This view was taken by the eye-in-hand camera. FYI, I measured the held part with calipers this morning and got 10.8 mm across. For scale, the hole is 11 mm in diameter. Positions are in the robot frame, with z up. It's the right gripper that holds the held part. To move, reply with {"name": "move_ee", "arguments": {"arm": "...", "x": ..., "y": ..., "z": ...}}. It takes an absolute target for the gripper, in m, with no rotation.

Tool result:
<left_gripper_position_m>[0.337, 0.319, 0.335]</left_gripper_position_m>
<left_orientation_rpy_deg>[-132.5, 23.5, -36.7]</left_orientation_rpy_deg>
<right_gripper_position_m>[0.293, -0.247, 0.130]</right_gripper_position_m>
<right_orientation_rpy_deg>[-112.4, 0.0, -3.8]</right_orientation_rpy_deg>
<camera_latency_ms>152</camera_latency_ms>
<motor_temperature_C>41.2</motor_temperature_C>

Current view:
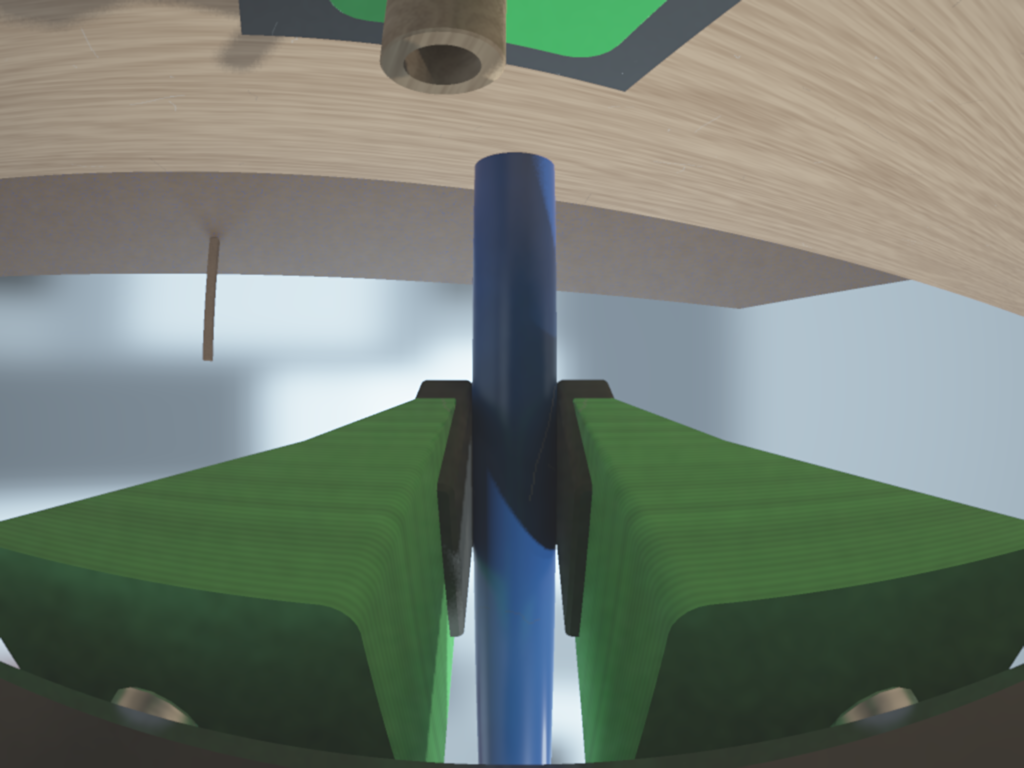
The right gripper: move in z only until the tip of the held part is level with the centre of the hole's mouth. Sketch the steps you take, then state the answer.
Now at [0.293, -0.247, 0.130]
Move by [0.000, 0.000, -0.015]
x: 0.293 + 0.000 = 0.293
y: -0.247 + 0.000 = -0.247
z: 0.130 - 0.015 = 0.115
Answer: {"name": "move_ee", "arguments": {"arm": "right", "x": 0.293, "y": -0.247, "z": 0.115}}

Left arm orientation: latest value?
[-132.5, 23.5, -36.7]
